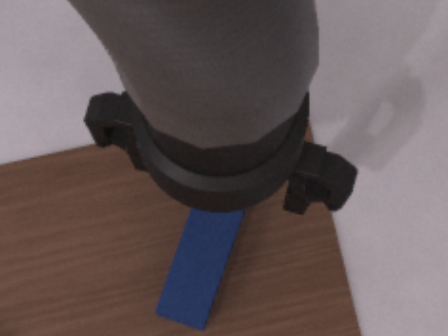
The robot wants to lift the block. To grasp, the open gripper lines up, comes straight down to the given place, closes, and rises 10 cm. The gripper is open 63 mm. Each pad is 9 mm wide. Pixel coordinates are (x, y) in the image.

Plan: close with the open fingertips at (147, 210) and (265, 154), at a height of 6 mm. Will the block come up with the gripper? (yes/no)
no
